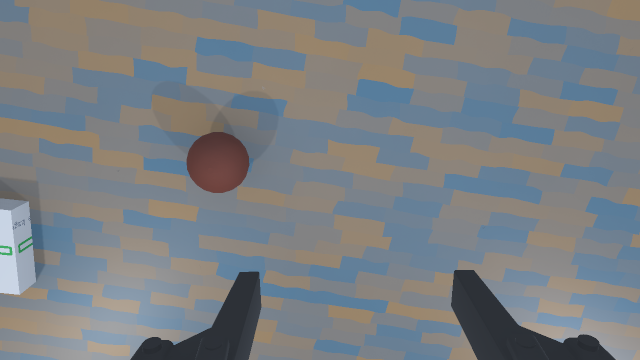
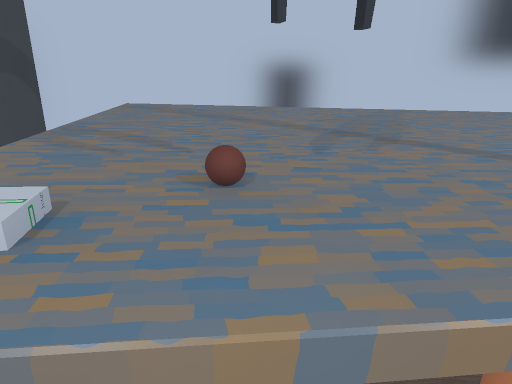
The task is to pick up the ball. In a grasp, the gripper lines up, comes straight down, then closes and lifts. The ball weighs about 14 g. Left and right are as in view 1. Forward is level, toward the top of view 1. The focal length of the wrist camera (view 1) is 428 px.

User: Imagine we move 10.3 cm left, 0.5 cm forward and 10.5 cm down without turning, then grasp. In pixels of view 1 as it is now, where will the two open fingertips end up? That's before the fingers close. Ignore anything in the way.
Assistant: (107, 183) and (220, 182)

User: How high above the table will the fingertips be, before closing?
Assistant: 2.5 cm

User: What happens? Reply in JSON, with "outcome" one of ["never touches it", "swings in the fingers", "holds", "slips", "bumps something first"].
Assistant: {"outcome": "bumps something first"}

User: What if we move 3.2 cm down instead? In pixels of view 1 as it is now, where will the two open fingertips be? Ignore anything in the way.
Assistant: (271, 248) and (430, 247)

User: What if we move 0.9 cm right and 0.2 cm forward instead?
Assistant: (285, 285) and (478, 284)

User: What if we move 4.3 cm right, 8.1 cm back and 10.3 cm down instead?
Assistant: (358, 315) and (462, 315)

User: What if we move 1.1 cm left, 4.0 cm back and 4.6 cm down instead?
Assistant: (253, 312) and (392, 311)

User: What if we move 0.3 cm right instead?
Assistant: (269, 290) and (461, 288)

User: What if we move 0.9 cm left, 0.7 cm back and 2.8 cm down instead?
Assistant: (249, 267) and (409, 266)

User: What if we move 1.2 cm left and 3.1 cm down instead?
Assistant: (241, 249) and (400, 247)
